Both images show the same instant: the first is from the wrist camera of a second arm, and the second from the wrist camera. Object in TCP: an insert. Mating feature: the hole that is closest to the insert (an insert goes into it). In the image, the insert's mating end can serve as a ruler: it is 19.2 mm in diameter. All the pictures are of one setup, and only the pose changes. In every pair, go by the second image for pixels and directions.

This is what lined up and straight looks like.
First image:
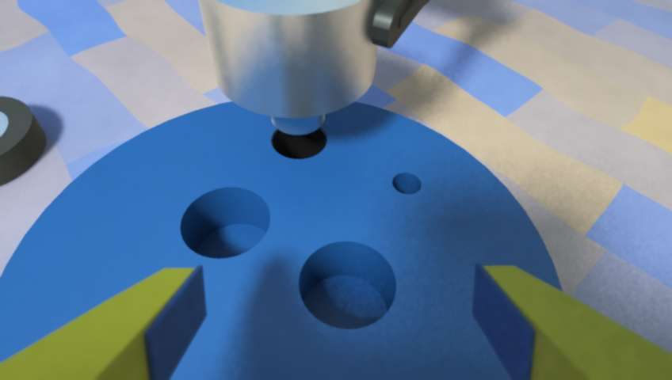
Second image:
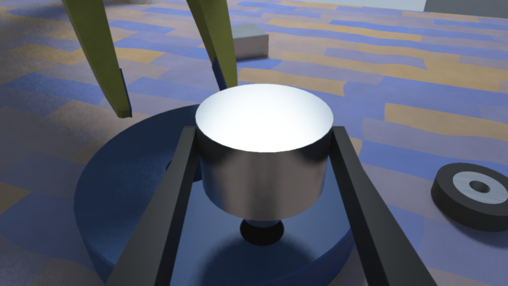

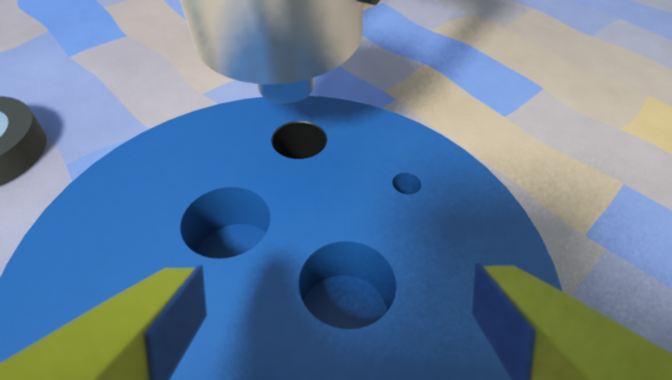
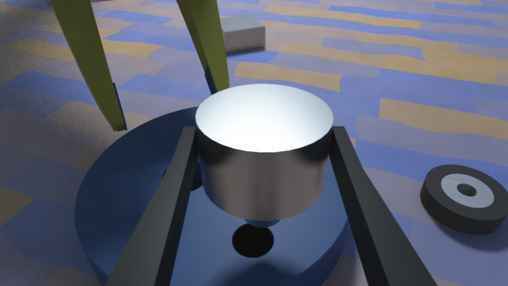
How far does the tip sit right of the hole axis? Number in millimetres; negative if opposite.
+4.6
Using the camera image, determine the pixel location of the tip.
(262, 212)
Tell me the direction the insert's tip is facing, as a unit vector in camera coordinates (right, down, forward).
[0.00, 0.84, 0.55]

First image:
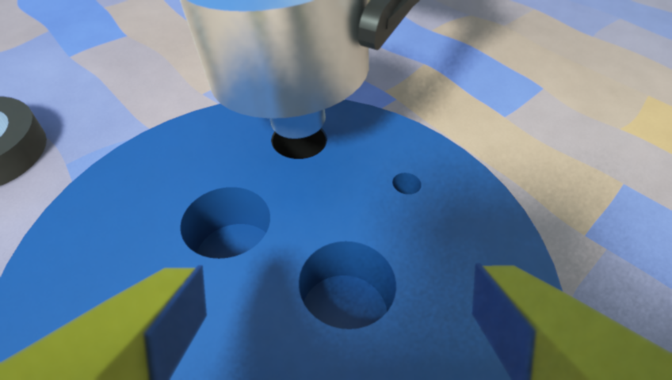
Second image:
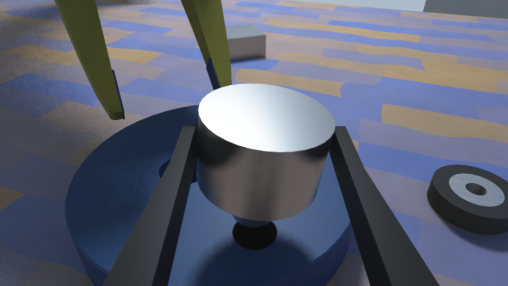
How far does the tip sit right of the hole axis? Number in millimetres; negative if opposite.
-1.2
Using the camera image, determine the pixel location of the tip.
(252, 212)
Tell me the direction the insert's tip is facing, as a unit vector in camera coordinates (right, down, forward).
[-0.11, 0.83, 0.54]
